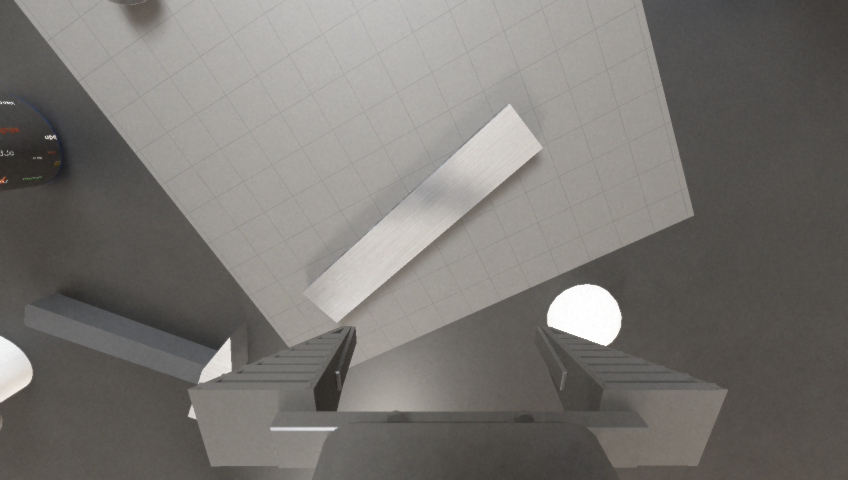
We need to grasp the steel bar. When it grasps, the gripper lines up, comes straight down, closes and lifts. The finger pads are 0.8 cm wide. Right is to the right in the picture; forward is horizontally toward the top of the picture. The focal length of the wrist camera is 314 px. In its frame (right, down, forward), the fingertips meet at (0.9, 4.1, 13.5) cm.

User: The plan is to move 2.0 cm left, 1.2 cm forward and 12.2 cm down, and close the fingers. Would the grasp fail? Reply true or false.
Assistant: true

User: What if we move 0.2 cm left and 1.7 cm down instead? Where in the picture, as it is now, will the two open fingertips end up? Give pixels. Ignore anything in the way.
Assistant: (359, 312) and (519, 312)

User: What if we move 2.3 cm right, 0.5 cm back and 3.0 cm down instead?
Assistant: (413, 307) and (559, 307)

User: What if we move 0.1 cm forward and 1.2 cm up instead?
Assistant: (349, 351) and (546, 351)

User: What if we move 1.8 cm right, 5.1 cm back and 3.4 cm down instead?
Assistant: (405, 372) and (536, 372)

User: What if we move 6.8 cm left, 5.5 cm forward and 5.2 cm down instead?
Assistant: (240, 186) and (386, 187)

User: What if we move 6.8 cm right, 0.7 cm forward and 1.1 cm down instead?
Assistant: (508, 306) and (676, 307)

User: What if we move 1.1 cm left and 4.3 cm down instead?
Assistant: (352, 287) and (490, 287)

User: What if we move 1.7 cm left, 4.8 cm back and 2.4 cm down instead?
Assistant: (340, 381) and (480, 381)
